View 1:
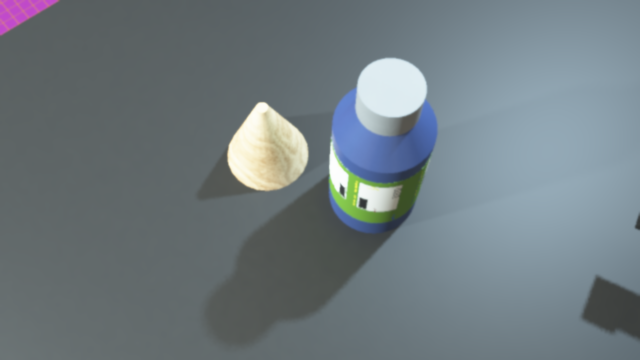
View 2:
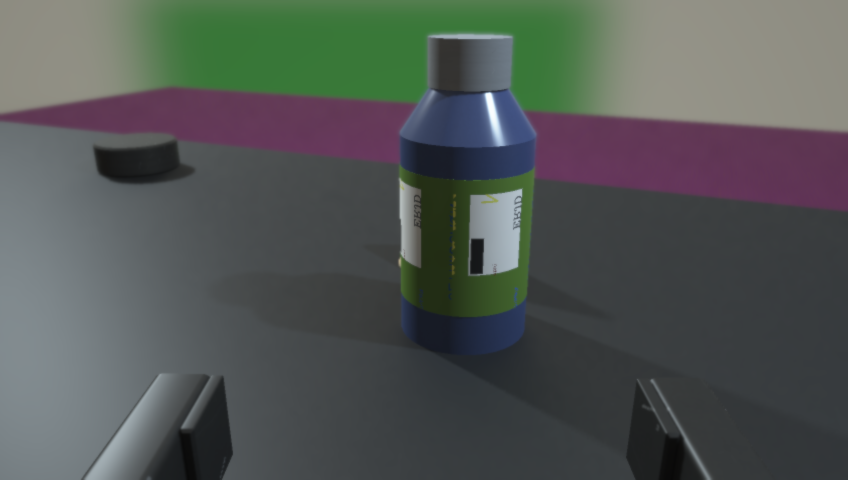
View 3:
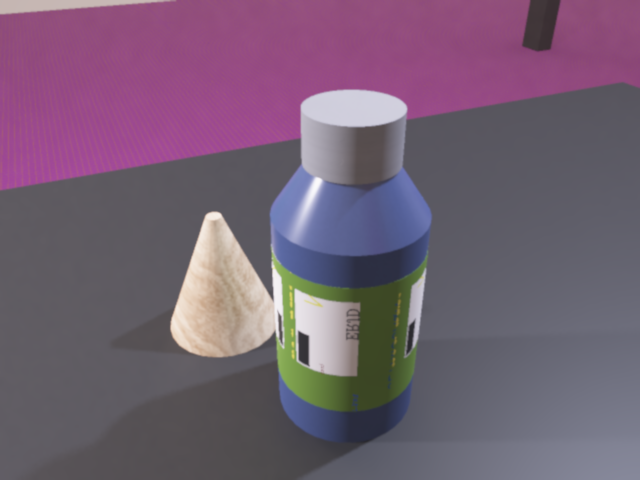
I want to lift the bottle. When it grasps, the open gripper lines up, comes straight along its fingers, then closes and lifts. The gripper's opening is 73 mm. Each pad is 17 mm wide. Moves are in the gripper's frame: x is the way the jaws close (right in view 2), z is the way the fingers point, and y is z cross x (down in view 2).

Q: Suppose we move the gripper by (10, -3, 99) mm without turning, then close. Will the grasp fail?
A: Yes.

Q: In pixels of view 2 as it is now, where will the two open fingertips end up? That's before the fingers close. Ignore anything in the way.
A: (348, 223) and (574, 225)

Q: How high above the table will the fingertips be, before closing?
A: 49 mm
